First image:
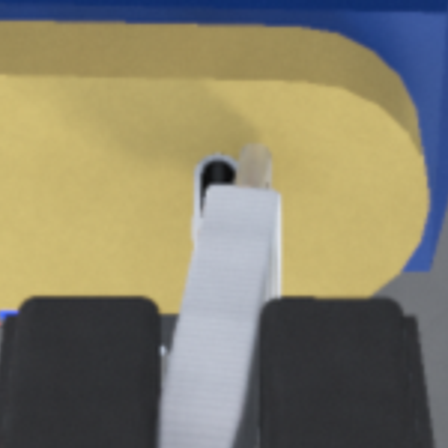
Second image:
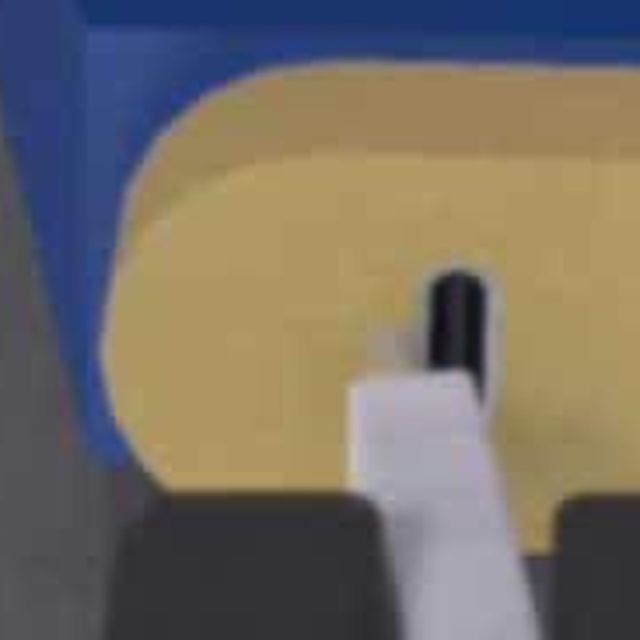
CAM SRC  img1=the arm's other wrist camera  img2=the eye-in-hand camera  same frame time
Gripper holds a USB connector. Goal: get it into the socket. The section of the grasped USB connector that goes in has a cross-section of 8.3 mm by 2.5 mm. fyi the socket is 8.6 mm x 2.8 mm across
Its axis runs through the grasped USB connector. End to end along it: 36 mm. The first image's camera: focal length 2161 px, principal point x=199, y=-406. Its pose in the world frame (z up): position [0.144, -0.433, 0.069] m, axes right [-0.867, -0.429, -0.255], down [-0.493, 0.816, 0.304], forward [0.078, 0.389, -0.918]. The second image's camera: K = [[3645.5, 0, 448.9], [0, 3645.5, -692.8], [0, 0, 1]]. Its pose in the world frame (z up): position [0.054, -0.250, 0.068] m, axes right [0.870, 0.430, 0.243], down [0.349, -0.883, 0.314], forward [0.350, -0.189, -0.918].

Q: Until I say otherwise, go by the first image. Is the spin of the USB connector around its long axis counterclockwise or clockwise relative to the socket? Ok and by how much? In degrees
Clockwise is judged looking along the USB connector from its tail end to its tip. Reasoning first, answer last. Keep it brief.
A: Across its tip, its midline runs from x=240, y=182 to x=271, y=184
Matched to the socket, that would run from x=240, y=181 to x=271, y=185
So it's rolled about 1° counterclockwise
=> counterclockwise, 1°
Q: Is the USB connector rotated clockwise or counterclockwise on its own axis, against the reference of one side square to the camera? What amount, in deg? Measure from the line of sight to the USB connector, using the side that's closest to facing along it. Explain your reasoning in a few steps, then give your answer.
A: Across its tip, its midline runs from x=240, y=182 to x=271, y=184
Square to the camera, that would run from x=240, y=180 to x=271, y=186
So it's rolled about 9° counterclockwise
=> counterclockwise, 9°
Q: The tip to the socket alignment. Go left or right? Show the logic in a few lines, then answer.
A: Tip at x=256, y=183, socket at x=217, y=205
Gap along the axis ≈ 0.6 mm
Pushed straight in, it lands at x=256, y=179
Its miss has a component of 39.3 px right
Scale that way ≈ 12.52 px/mm
Offset = 39.3 / 12.52 = 3.1 mm
=> left
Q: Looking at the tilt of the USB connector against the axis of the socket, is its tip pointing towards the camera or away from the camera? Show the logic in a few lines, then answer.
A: Tip at x=256, y=183
20 mm back along its center line: x=221, y=363
If it were straight, that would be at x=261, y=346
The difference has a component of 19.2 px away from the camera
At about 11.79 px/mm, that's 19.2 / 11.79 = 1.6 mm
Its tail end leans asin(1.6 / 20) = 5° that way, so its tip points towards the camera
=> towards
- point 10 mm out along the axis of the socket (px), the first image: x=217, y=283
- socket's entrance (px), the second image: x=456, y=347
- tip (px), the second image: x=391, y=398
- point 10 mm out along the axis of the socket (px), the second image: x=455, y=478
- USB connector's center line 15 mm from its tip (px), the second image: x=433, y=578
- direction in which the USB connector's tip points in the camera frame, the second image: [-0.14, -0.23, 0.96]
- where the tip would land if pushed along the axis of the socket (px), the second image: x=391, y=391
